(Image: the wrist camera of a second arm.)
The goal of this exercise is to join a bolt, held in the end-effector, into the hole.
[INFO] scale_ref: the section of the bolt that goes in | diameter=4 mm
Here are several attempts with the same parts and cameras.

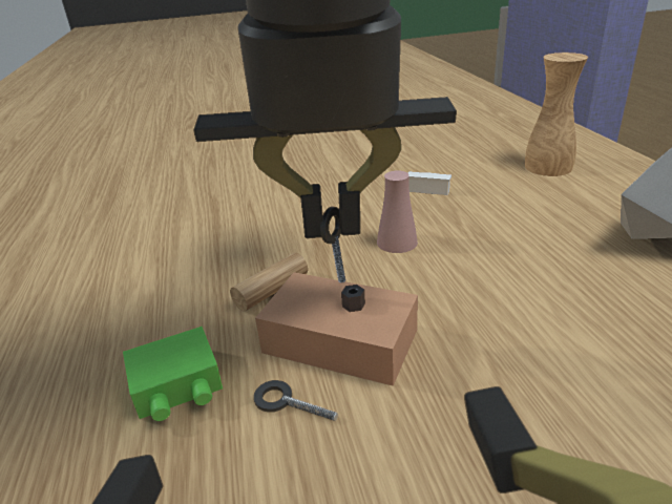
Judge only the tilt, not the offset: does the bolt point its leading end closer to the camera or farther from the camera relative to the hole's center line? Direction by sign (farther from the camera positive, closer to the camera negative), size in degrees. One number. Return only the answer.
0
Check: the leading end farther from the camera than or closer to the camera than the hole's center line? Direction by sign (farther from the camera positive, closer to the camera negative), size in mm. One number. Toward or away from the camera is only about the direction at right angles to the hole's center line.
8.0
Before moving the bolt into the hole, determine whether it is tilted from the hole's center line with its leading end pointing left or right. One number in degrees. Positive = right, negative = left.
5
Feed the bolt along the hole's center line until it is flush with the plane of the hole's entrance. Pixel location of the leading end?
(342, 282)
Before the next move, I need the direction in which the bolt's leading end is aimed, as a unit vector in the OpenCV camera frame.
[0.15, 0.84, 0.52]

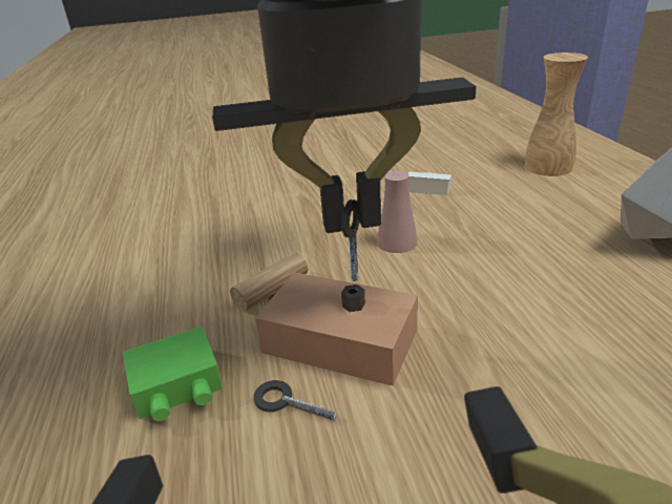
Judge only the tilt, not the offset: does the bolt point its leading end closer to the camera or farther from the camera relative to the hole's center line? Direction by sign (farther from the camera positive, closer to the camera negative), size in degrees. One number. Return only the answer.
-3
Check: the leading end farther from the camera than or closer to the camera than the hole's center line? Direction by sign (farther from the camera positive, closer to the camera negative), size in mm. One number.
0.2
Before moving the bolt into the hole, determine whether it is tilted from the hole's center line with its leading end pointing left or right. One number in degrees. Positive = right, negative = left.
0
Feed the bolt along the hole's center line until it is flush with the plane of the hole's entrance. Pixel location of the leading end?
(355, 290)
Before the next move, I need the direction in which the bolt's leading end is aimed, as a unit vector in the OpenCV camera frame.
[0.06, 0.88, 0.47]

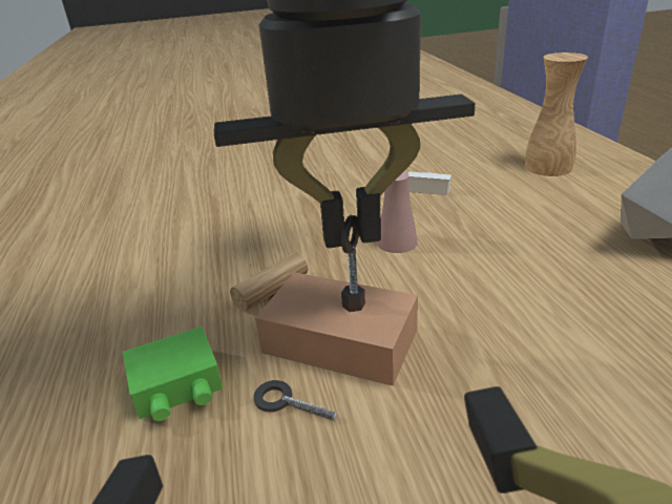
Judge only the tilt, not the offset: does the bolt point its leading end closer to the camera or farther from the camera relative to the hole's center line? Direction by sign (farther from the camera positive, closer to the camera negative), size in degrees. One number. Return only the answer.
0
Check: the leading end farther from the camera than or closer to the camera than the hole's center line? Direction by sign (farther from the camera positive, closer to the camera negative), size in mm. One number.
-1.2
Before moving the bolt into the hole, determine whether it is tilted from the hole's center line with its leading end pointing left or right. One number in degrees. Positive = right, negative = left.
0
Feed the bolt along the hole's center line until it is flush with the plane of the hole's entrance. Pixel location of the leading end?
(354, 292)
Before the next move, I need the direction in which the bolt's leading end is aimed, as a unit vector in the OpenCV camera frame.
[0.07, 0.85, 0.52]

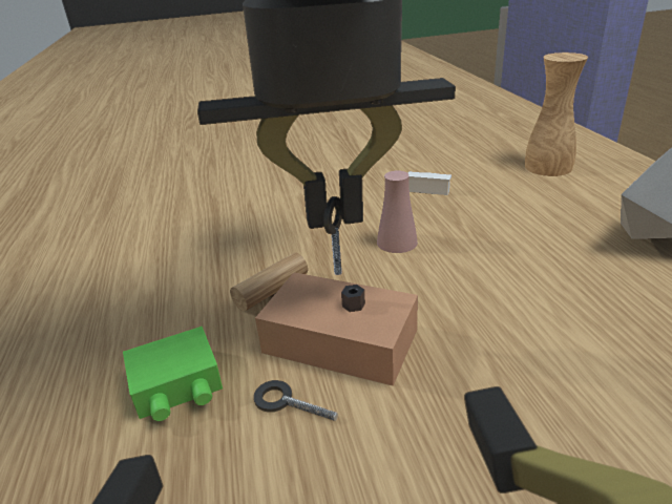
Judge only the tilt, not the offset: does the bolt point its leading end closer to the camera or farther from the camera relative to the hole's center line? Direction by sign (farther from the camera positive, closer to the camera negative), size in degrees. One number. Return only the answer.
0
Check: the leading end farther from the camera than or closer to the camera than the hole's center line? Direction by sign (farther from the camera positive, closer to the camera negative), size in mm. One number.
7.0
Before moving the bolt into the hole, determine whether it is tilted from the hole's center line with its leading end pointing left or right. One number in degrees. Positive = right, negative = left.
0
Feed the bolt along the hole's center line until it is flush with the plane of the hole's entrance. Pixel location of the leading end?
(338, 283)
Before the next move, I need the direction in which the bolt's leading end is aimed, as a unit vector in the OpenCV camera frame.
[0.07, 0.85, 0.52]

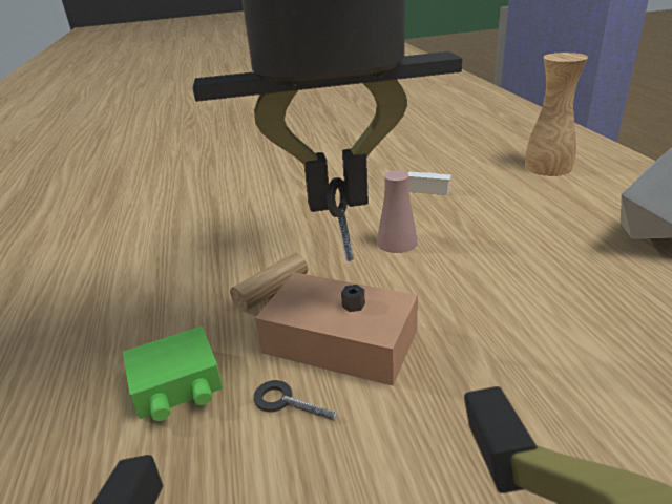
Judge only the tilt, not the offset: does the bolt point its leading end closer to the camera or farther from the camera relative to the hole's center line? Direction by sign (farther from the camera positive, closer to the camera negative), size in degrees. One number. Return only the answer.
-3
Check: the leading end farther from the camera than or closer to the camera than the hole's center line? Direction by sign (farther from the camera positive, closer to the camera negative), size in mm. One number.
1.1
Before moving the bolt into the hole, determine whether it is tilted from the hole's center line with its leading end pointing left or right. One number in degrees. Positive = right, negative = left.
7
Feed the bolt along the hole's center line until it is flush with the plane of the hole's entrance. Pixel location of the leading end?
(352, 289)
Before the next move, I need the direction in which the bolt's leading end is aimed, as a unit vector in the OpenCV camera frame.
[0.18, 0.87, 0.46]

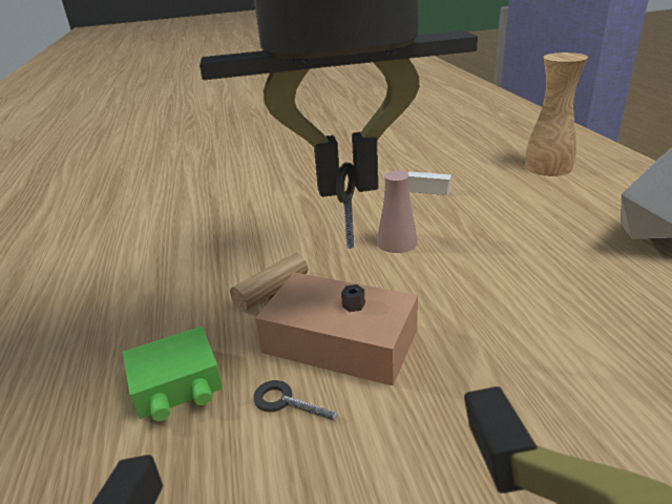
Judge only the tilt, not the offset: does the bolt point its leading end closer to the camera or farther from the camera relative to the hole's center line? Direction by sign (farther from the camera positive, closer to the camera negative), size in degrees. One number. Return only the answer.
0
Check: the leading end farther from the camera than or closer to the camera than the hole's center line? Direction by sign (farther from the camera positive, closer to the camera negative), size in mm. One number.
0.0
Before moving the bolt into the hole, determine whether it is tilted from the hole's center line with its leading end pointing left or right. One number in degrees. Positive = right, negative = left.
0
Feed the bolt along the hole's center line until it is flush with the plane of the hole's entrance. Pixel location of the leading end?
(352, 290)
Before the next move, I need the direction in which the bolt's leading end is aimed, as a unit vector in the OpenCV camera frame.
[0.07, 0.85, 0.52]

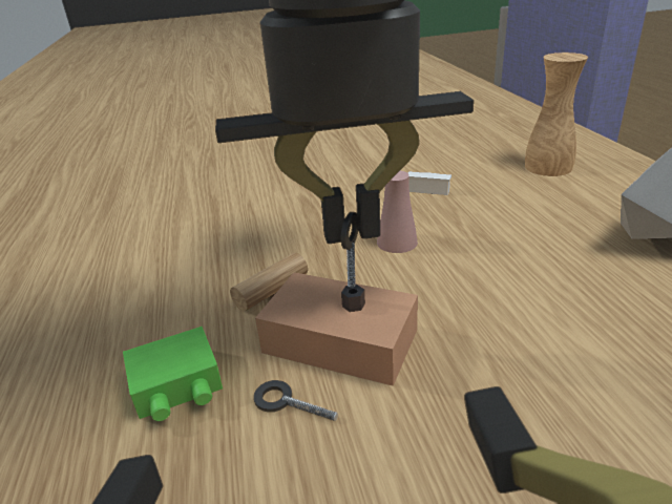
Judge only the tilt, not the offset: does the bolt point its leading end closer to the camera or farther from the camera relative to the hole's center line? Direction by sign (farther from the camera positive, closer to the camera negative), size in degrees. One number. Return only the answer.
4
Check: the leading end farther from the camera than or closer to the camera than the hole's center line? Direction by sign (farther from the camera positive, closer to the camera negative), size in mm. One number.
4.0
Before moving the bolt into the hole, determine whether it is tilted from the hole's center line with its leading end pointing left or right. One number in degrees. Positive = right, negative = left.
-2
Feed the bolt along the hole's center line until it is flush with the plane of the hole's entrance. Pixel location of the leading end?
(351, 286)
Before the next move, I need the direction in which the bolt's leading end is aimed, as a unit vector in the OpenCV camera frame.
[0.03, 0.81, 0.58]

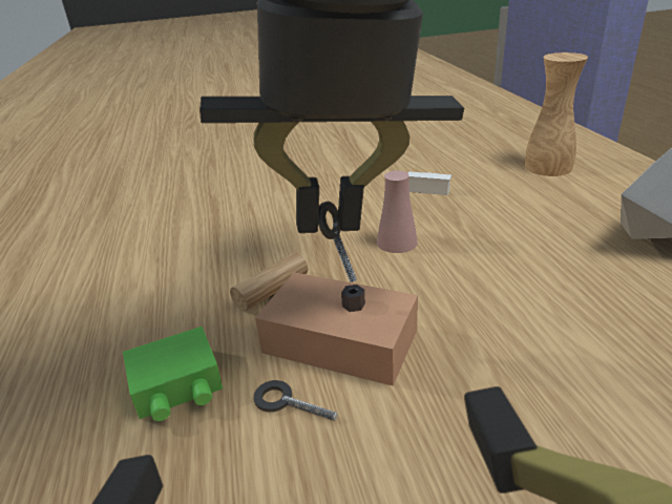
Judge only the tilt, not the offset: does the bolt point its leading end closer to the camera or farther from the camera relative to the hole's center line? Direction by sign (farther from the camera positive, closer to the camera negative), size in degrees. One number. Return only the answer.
-11
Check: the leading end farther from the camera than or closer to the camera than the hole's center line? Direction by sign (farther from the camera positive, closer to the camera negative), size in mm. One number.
-1.4
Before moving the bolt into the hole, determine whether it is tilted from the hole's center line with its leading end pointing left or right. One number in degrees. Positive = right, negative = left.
17
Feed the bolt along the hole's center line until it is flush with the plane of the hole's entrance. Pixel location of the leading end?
(354, 292)
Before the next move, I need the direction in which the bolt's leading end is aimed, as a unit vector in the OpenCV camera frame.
[0.35, 0.88, 0.33]
